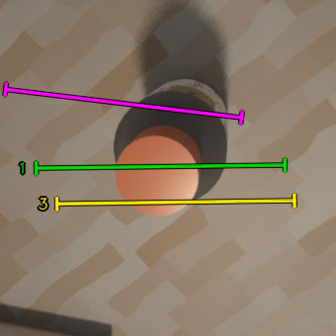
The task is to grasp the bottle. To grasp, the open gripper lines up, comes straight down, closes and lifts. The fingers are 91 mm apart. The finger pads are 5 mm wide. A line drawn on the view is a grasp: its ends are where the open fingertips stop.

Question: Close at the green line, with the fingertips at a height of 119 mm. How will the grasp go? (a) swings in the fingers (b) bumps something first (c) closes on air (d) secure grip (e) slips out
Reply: d
